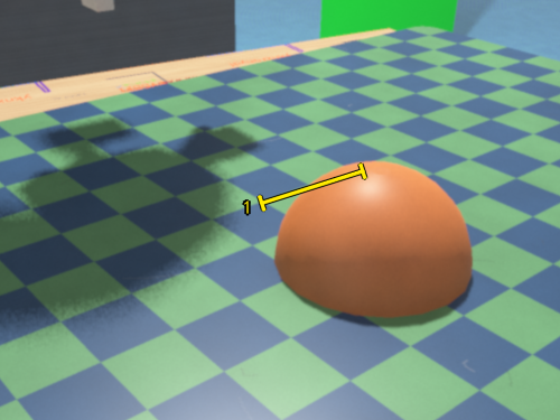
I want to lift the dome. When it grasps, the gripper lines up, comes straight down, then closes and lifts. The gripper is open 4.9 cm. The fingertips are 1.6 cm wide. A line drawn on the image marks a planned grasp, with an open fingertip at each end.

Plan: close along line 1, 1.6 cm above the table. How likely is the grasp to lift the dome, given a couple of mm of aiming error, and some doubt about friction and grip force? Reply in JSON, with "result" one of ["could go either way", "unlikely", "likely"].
{"result": "unlikely"}
